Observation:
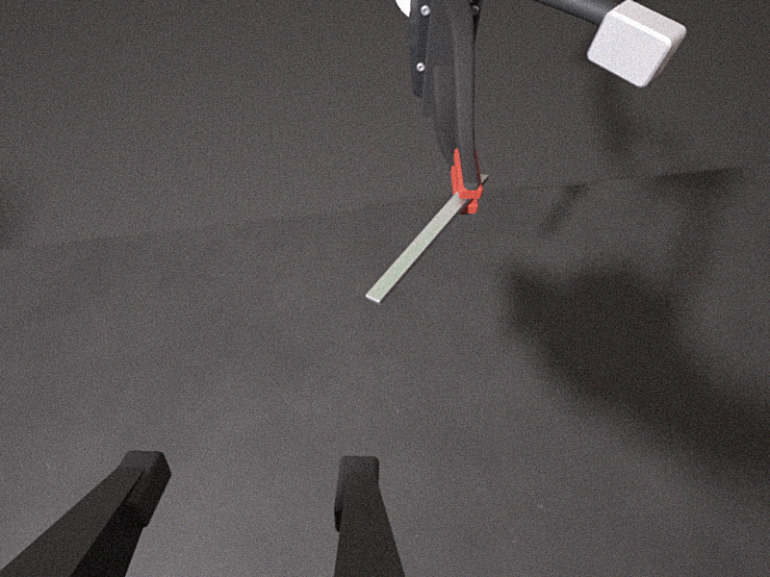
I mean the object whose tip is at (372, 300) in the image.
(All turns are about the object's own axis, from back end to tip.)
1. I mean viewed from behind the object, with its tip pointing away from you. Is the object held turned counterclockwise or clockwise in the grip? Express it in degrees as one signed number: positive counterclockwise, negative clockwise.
-19
